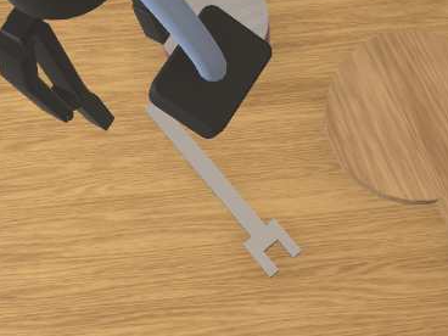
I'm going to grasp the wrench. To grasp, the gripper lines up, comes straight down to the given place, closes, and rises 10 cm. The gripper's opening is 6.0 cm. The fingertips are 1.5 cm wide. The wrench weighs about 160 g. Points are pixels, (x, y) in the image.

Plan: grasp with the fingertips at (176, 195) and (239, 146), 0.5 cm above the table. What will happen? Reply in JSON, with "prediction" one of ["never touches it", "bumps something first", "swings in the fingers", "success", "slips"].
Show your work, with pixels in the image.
Way in: clear.
The fingers overlap it by 0.3 cm from their tips.
Width at the pads: 1.2 cm
Once gripped, the pads press on it head-on.
Weight: about 160 g
Center of mass: (222, 189), 1.8 cm horizontally from the middle of where it's gripped
The pads can hold that.
Answer: {"prediction": "success"}
